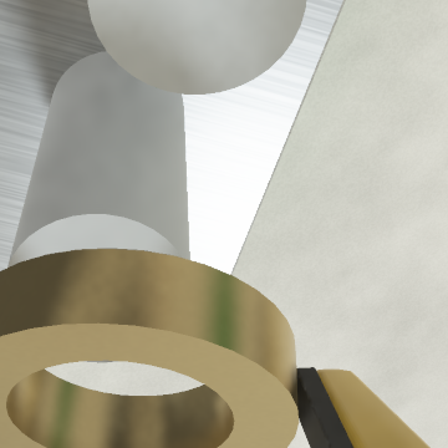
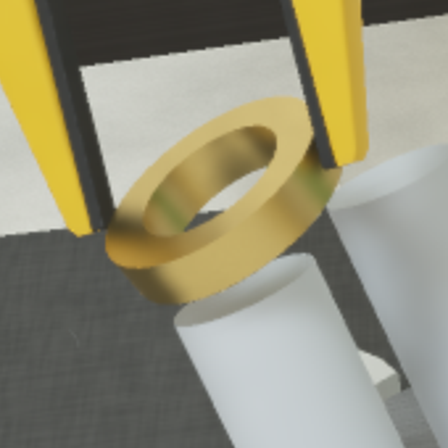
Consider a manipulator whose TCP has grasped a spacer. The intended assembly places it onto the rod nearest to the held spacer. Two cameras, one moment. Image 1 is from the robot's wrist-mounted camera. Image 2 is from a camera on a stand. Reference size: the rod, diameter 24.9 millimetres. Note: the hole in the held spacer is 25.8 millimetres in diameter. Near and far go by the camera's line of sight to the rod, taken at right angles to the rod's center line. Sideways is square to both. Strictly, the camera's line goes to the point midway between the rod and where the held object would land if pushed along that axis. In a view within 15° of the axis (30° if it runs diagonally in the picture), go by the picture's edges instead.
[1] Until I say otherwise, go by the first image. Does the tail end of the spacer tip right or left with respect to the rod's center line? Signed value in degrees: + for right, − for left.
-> -2
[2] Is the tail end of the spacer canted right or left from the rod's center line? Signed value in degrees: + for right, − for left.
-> -2
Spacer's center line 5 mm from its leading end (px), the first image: [123, 384]
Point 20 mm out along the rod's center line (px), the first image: [85, 408]
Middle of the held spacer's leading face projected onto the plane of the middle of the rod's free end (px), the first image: [131, 282]
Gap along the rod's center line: 12 mm
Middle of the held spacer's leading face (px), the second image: [241, 217]
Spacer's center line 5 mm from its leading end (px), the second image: [223, 196]
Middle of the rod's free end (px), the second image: [244, 289]
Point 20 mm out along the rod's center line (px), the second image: [193, 185]
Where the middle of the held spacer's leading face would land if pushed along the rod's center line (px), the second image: [270, 278]
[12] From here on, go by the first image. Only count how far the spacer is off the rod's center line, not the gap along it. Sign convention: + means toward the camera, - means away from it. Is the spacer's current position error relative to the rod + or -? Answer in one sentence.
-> The error is +.
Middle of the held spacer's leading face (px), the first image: [128, 345]
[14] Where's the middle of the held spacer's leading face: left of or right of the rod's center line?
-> Right
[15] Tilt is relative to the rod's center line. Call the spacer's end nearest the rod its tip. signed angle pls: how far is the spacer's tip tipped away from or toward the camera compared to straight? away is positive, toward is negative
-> -18°
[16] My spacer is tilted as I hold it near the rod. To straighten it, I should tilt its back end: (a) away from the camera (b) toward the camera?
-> b
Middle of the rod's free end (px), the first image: [98, 291]
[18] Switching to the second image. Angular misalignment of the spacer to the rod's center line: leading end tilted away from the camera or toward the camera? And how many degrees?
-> Away, 14°
